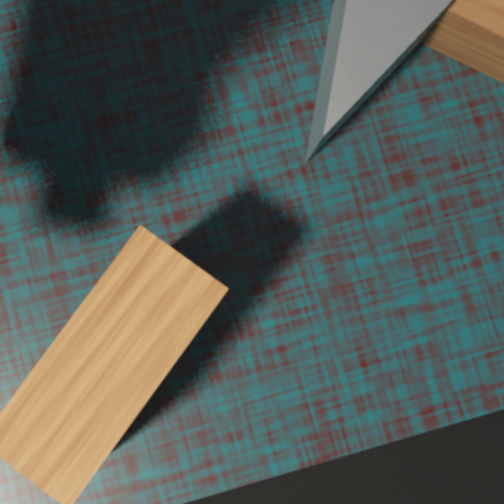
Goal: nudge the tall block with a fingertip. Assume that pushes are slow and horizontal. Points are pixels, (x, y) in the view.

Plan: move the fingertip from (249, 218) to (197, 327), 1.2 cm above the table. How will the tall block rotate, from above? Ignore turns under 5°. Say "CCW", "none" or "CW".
CW
